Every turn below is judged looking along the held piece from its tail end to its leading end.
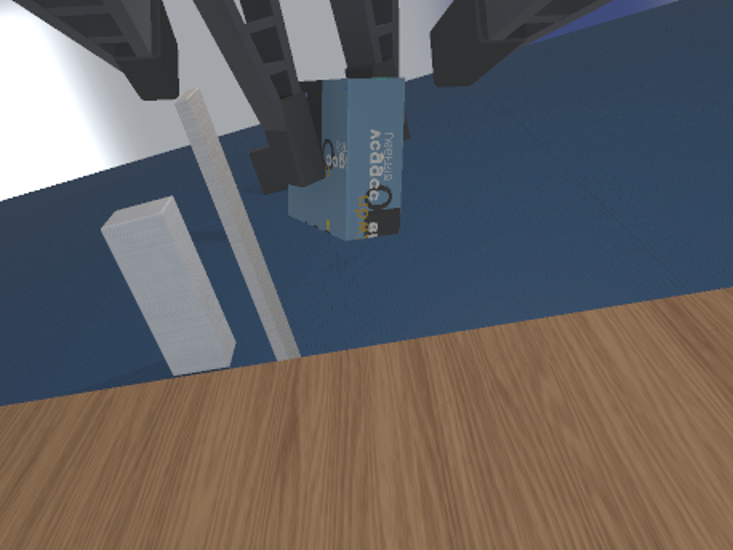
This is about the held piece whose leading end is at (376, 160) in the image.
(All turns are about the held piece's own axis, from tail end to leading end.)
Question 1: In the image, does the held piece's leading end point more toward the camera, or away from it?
Toward

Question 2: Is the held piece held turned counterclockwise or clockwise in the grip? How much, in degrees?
16° counterclockwise
